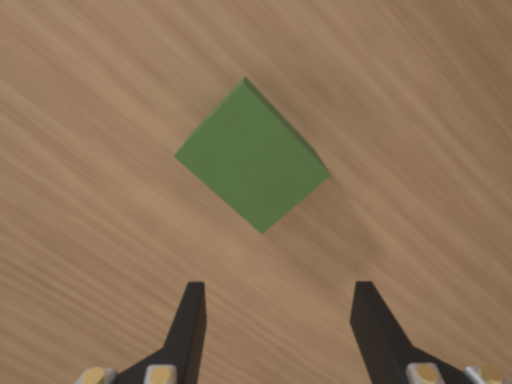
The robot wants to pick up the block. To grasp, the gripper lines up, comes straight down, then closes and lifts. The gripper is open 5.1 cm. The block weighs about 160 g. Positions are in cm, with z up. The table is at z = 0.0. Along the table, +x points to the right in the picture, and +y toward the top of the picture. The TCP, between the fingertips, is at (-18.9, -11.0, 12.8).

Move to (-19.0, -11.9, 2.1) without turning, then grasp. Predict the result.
It slips out as the fingers close.
